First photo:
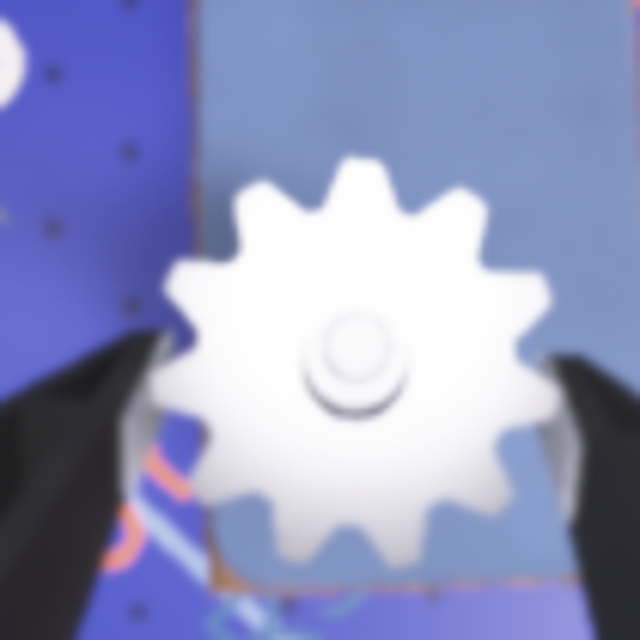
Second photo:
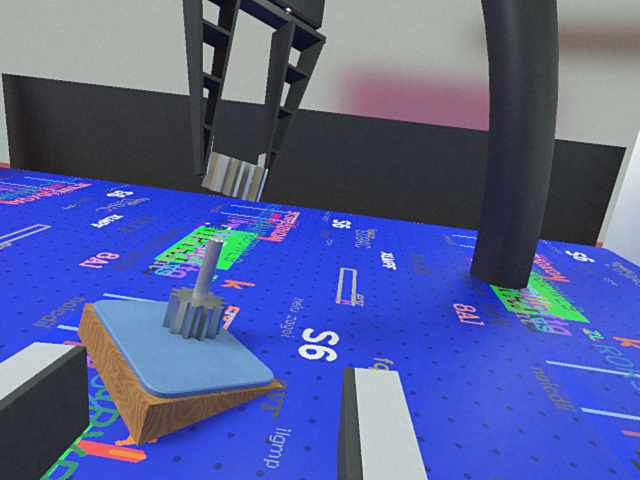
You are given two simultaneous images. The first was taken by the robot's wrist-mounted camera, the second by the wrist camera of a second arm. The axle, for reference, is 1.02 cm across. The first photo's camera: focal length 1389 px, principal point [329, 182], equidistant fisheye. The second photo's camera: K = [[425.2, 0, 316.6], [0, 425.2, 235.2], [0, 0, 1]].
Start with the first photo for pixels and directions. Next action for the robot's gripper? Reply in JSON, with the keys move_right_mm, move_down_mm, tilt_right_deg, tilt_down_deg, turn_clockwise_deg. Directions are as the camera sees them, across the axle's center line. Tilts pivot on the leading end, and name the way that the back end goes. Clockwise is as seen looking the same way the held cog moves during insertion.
{"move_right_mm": 0.1, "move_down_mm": 0.0, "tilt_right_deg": 0, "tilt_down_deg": 0, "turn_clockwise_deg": 0}
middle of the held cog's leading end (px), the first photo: [355, 357]
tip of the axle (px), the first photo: [357, 347]
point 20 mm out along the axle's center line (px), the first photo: [356, 353]
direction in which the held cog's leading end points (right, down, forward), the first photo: [0.02, 0.08, 1.00]
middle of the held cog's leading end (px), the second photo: [230, 193]
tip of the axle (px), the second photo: [217, 238]
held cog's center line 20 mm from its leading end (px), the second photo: [238, 164]
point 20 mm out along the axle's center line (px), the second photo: [225, 209]
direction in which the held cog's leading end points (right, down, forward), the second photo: [-0.30, 0.95, 0.11]
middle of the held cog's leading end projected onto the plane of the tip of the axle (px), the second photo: [217, 238]
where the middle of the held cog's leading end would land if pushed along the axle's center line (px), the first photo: [356, 346]
